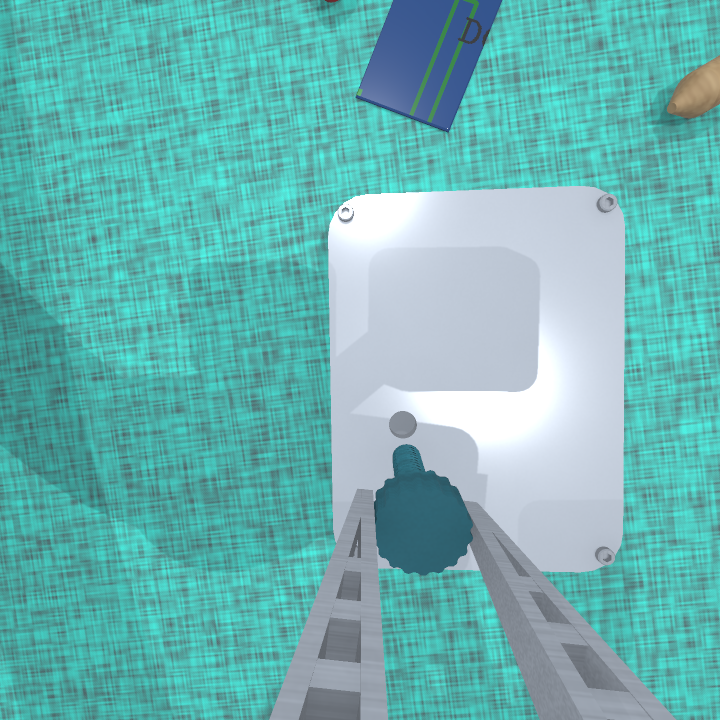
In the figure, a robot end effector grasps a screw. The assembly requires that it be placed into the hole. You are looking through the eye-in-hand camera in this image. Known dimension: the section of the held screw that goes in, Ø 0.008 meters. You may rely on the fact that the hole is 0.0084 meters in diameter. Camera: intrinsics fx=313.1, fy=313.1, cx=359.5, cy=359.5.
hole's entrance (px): (402, 424)
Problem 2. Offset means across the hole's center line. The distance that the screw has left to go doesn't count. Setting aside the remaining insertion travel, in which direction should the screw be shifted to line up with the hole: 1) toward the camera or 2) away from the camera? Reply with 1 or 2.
1
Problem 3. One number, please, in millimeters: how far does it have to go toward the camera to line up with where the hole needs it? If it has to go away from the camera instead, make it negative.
+7 mm
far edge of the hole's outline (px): (407, 437)
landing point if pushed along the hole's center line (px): (403, 448)
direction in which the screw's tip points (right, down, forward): [0.04, -0.20, 0.98]
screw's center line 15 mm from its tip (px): (412, 489)
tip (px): (406, 456)
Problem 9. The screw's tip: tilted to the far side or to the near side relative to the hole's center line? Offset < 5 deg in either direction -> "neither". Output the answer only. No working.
near side
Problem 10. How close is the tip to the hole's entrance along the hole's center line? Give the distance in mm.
Unclear from nearly end-on: about 0 to 9 mm. A side view would help.
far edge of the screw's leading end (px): (410, 468)
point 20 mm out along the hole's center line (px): (410, 444)
